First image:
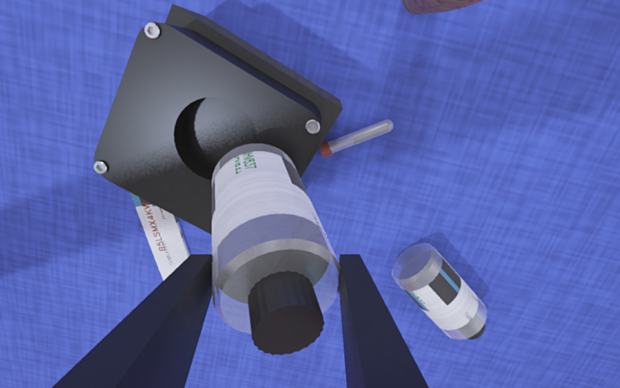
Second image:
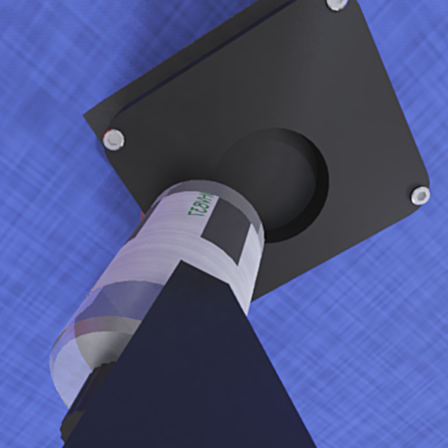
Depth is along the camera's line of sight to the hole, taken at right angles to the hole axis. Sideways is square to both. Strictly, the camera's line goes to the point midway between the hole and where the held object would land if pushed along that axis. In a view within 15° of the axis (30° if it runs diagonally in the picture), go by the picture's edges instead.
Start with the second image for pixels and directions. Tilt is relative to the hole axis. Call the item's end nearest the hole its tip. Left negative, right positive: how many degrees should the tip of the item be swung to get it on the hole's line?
-19°

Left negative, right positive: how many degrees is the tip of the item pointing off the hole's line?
19°

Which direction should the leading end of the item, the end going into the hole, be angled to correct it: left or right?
left

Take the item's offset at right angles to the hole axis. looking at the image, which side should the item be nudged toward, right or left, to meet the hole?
right

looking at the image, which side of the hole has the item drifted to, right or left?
left

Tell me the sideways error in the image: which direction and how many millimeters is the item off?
Left, 25.4 mm
